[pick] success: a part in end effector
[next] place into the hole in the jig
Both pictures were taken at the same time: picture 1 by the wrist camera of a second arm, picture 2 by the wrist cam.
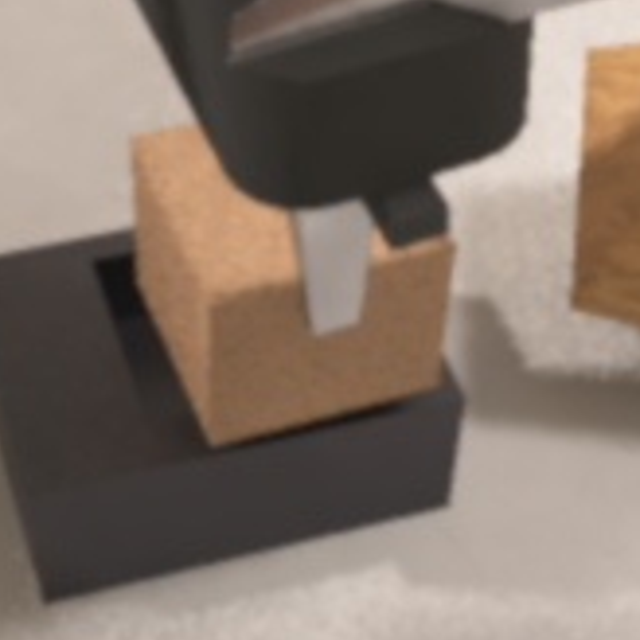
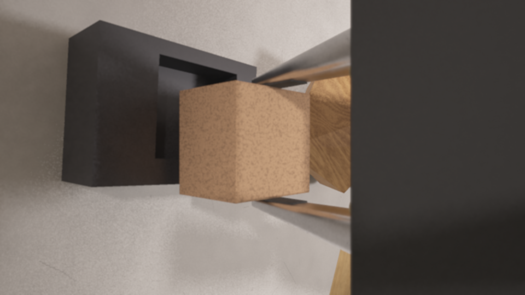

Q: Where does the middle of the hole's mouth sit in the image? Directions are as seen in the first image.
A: (229, 314)
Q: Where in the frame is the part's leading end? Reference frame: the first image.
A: (284, 335)
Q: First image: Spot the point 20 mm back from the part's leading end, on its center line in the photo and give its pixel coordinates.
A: (287, 254)
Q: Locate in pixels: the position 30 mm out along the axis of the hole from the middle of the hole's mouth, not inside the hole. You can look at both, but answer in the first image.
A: (228, 192)
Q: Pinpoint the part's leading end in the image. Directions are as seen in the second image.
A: (218, 143)
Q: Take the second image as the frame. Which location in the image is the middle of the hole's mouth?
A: (200, 112)
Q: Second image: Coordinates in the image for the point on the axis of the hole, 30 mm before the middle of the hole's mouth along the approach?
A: (246, 107)
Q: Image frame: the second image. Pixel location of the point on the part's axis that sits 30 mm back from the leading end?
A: (267, 142)
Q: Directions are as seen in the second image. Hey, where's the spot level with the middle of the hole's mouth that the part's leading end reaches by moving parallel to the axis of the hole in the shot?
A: (210, 143)
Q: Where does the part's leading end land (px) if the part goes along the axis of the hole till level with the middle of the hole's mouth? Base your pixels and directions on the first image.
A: (283, 358)
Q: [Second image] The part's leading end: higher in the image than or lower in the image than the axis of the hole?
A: Lower
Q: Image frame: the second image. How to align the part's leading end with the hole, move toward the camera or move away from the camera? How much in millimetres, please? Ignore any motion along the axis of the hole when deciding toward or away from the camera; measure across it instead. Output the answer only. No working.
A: Toward, 4.5 mm
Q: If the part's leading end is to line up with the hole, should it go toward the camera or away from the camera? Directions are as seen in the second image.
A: Toward
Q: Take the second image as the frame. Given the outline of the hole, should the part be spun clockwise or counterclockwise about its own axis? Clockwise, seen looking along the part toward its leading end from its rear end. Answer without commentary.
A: Clockwise
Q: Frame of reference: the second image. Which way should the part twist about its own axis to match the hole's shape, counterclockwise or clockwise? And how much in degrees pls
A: Clockwise, 3 degrees
